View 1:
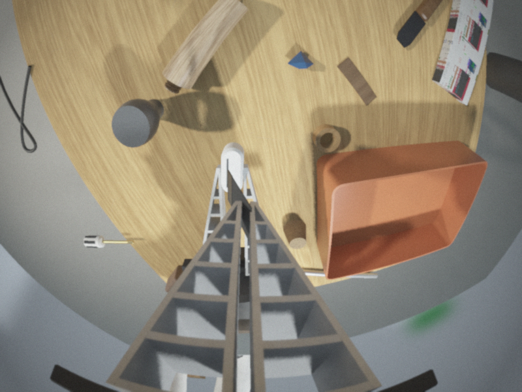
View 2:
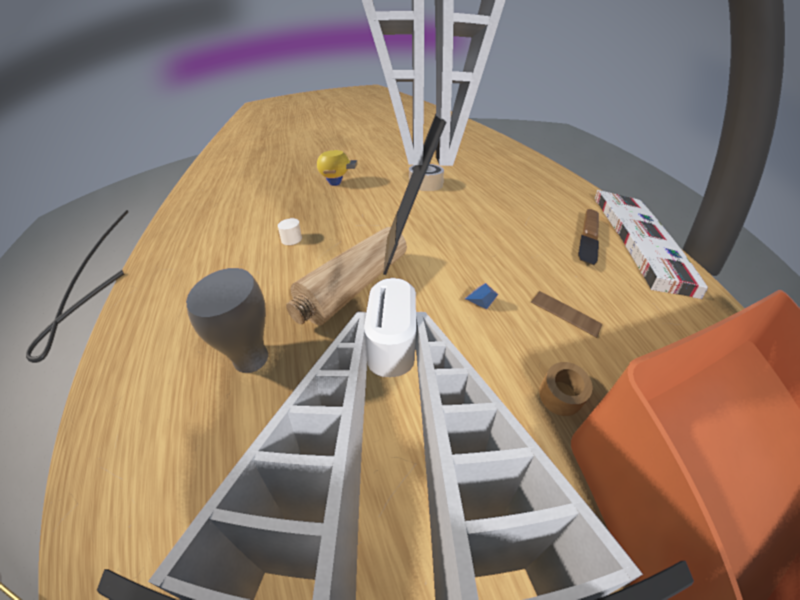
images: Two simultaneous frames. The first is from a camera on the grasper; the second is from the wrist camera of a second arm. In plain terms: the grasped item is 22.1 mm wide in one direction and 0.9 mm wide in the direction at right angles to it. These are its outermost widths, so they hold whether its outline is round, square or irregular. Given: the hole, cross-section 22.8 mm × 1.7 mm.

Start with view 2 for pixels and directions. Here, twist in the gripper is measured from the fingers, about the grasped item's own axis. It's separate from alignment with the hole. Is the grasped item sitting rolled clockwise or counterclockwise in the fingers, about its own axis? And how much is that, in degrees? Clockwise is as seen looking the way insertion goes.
clockwise, 0.5°
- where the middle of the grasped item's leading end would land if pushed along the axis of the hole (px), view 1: [230, 173]
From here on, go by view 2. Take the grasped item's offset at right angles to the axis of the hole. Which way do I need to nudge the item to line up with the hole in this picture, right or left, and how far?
Left, 2.1 mm
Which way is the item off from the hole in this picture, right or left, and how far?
Right, 2.1 mm
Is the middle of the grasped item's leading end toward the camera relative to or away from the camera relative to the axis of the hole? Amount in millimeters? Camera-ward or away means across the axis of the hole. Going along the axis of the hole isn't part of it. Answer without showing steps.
toward, 0.4 mm
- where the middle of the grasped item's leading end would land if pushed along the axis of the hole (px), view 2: [387, 305]
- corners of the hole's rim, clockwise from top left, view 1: [226, 158], [228, 158], [228, 187], [226, 187]
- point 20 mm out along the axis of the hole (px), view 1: [224, 185]
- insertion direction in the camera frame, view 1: [-0.03, -0.49, 0.87]
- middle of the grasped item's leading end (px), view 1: [228, 185]
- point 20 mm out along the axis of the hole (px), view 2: [379, 249]
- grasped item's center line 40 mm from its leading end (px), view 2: [436, 126]
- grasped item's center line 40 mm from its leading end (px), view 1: [248, 222]
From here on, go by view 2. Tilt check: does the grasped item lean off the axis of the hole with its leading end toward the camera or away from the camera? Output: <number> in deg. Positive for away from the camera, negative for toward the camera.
4.4
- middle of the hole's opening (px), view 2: [381, 305]
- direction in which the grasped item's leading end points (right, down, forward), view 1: [-0.36, -0.52, 0.78]
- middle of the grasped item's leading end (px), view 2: [386, 254]
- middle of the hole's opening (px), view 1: [227, 173]
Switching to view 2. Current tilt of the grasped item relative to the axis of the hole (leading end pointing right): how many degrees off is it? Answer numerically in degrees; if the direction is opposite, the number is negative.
-19.3
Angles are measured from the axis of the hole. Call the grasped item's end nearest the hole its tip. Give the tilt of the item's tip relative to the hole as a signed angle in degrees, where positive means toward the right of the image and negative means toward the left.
-19.3°
